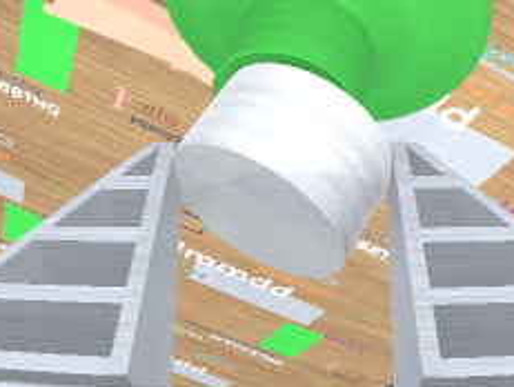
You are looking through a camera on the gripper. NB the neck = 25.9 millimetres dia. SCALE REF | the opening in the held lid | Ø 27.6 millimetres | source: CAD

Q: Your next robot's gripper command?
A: Tilt the held lid's back end 14 degrees right and 5 degrees to the near side, pivoting on its leading end. Move the held lid 5.2 mm left and 2.6 mm to the far side. Then guide it straight on.
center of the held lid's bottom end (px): [308, 133]
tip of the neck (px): [284, 105]
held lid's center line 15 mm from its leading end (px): [261, 203]
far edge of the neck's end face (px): [272, 147]
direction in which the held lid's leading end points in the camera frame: [0.48, -0.73, 0.49]
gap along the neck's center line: 6.2 mm
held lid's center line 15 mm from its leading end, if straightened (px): [285, 209]
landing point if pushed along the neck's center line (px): [317, 106]
